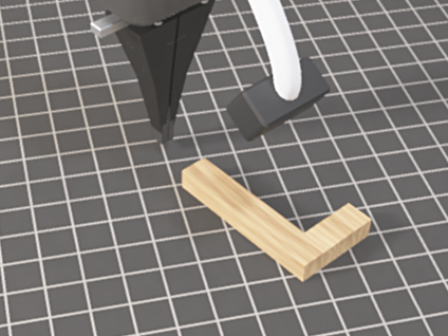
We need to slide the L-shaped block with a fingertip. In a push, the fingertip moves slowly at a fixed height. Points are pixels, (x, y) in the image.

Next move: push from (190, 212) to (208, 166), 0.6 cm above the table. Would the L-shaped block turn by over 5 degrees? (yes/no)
yes

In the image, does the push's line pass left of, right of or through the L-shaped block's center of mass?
Left of it

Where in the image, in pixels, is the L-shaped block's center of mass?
(273, 221)

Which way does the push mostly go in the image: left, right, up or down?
up
